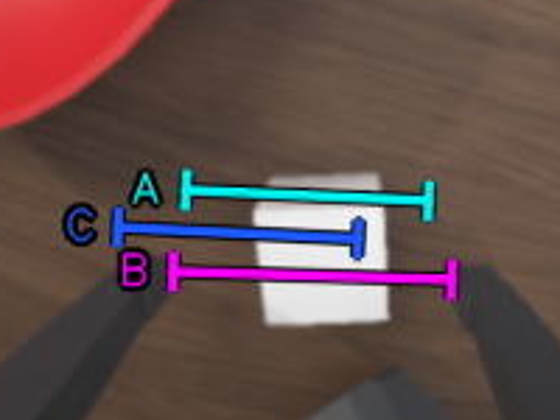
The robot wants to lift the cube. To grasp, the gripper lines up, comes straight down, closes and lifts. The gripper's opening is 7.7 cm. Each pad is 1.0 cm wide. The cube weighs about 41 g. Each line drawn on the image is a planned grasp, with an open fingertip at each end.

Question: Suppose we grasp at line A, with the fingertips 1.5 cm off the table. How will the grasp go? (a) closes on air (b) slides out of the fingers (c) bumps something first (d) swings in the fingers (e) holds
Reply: e
